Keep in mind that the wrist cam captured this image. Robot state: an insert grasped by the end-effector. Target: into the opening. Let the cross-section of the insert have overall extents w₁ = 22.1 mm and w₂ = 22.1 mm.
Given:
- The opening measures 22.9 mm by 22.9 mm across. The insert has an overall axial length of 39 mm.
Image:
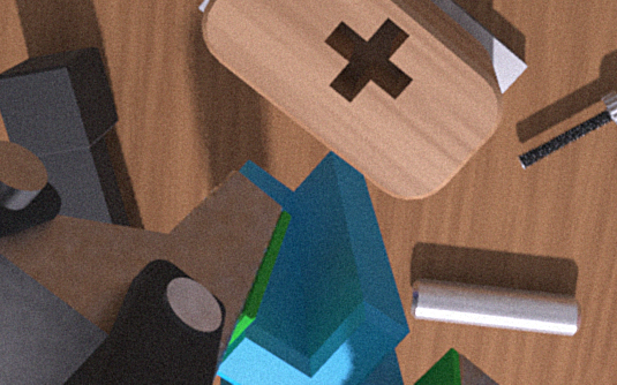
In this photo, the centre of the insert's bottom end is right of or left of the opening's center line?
Left

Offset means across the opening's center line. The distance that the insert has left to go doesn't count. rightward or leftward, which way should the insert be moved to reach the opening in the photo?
rightward

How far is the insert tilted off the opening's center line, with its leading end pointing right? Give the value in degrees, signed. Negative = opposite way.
-12
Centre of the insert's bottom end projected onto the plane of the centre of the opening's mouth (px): (350,61)
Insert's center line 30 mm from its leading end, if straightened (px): (250,343)
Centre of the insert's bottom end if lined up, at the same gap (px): (327,214)

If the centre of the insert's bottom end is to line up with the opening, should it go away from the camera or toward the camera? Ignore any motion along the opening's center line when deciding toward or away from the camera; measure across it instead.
Toward

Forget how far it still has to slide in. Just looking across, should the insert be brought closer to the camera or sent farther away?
closer
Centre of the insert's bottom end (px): (295,215)
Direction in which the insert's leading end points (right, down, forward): [-0.20, -0.26, 0.94]
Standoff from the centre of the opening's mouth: 8.37 cm
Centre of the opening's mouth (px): (368,60)
